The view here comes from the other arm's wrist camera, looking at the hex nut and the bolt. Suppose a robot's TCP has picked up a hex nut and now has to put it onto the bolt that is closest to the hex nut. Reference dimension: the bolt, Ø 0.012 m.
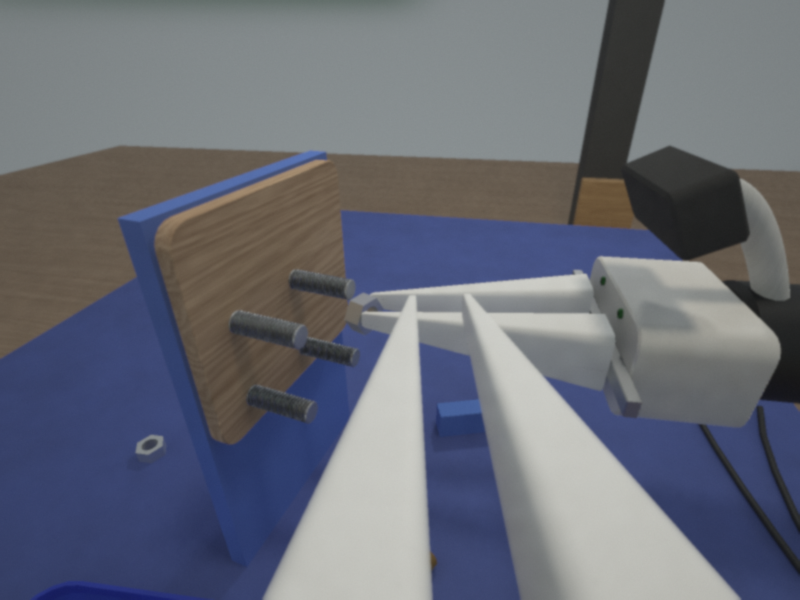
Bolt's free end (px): (351, 289)
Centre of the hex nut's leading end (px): (357, 311)
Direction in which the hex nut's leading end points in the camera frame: [-0.80, -0.29, 0.53]
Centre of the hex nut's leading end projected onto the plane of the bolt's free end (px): (352, 310)
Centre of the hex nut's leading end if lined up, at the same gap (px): (355, 290)
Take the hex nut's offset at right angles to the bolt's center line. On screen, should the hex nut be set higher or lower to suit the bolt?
higher
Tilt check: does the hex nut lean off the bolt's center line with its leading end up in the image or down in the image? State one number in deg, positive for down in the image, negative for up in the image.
-8.1
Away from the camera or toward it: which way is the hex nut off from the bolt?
away
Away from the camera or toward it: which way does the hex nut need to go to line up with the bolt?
toward
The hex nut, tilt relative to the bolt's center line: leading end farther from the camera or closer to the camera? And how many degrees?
Farther, 13.1°
